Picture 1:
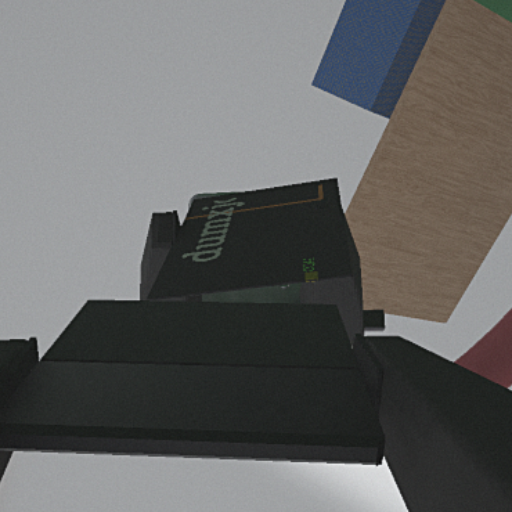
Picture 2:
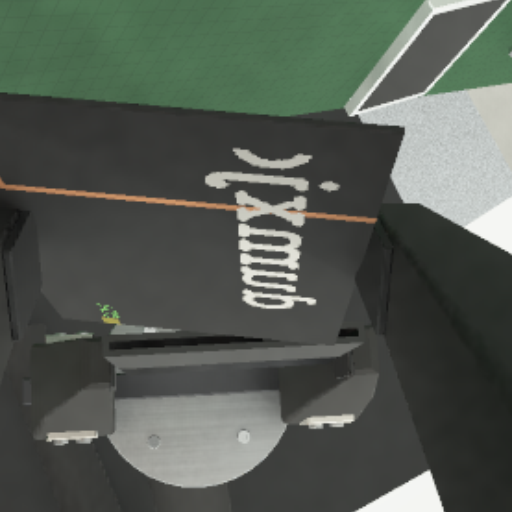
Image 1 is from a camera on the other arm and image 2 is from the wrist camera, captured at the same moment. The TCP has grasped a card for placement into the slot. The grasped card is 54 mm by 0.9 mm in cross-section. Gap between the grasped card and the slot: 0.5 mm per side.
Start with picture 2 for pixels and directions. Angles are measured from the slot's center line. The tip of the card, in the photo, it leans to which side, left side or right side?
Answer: right
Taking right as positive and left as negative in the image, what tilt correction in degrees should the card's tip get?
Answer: -3.8°
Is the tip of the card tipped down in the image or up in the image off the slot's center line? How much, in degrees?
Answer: down, 8.3 deg
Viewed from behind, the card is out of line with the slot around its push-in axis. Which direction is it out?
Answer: Clockwise
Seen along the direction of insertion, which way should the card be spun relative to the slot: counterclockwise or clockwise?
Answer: It should be spun counterclockwise.
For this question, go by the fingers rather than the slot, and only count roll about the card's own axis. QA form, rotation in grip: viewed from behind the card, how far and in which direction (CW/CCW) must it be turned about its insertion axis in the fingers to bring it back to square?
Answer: 7.9° CCW
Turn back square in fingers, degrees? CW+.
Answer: -7.9°
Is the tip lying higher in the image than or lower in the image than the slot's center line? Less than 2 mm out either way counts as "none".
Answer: none
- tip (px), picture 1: (246, 288)
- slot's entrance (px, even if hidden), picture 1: (210, 311)
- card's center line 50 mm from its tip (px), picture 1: (257, 222)
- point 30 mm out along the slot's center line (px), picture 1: (217, 276)
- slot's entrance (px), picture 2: (234, 338)
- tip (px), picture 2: (197, 330)
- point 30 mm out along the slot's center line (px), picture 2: (240, 321)
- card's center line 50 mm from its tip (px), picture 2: (172, 237)
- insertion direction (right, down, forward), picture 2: [-0.04, 0.20, 0.98]
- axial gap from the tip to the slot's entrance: 19 mm
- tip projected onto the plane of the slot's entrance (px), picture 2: (198, 340)
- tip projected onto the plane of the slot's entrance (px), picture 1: (244, 311)
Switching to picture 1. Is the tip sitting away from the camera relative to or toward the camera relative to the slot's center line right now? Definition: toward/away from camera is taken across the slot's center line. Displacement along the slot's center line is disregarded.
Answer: toward
